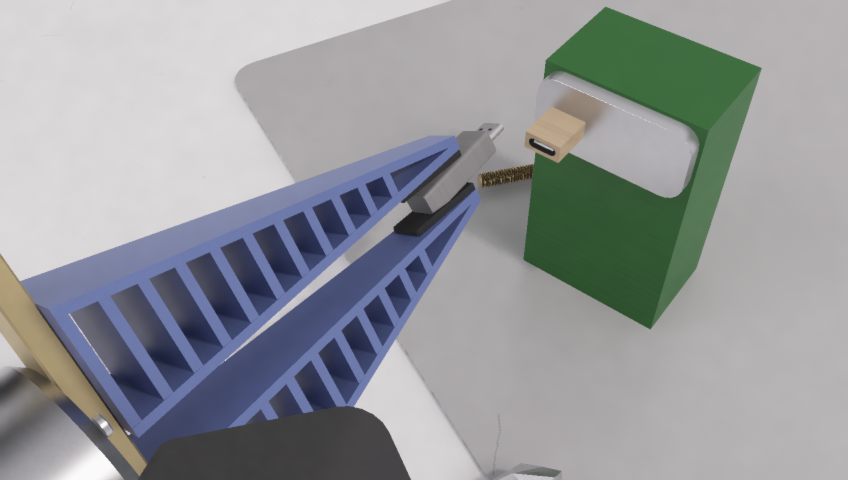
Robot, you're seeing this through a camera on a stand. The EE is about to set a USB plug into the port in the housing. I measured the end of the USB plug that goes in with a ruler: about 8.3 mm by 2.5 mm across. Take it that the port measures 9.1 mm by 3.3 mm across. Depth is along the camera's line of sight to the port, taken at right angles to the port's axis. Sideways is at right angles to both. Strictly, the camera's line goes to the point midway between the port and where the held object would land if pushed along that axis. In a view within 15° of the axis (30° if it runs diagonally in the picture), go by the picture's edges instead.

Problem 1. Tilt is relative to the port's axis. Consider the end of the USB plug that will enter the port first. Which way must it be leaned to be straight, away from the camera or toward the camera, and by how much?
Away from the camera, 4.5°

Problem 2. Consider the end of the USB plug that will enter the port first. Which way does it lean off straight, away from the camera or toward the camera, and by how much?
Toward the camera, 4.5°

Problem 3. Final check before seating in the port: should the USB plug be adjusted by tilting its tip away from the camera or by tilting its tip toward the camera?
It should be adjusted by tilting its tip 4.5° away from the camera.

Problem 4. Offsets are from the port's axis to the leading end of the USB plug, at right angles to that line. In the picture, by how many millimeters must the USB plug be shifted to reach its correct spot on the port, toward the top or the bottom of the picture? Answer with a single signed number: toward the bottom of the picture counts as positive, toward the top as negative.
+14 mm

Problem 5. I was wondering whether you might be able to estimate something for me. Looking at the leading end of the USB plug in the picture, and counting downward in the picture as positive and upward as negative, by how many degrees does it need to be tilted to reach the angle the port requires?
+2.9°

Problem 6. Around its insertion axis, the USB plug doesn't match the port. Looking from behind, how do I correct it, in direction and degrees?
Clockwise by 28.7°

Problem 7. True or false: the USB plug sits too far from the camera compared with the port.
True
